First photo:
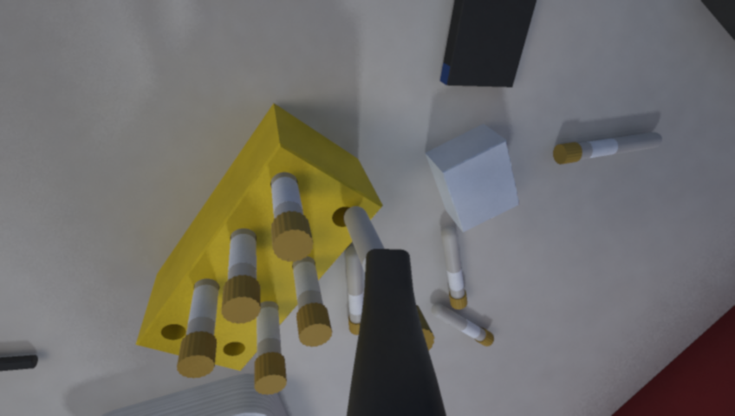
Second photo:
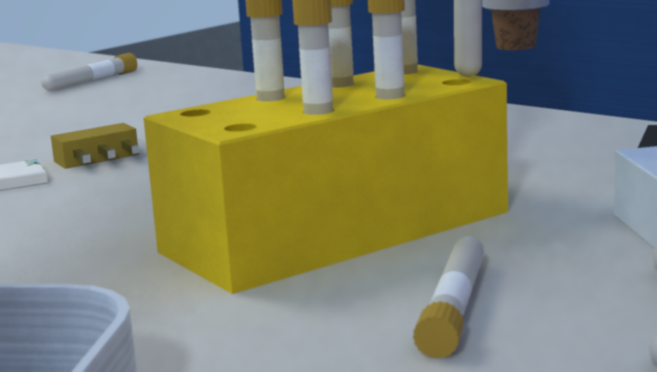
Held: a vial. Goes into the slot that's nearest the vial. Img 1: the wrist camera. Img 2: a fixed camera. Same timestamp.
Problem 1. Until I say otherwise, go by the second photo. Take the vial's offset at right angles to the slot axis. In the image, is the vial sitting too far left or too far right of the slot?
Right
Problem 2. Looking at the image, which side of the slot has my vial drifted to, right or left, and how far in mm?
Right, 4.3 mm
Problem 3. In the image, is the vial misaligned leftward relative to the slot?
No
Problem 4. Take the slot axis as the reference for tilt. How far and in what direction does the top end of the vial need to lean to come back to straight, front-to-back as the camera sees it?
2.0° toward the camera
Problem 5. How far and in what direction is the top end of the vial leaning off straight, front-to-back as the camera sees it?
2.0° away from the camera
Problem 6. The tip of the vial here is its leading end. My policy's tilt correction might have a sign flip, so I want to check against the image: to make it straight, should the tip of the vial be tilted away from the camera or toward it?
The tip should be tilted away from the camera.
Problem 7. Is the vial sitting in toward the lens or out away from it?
out
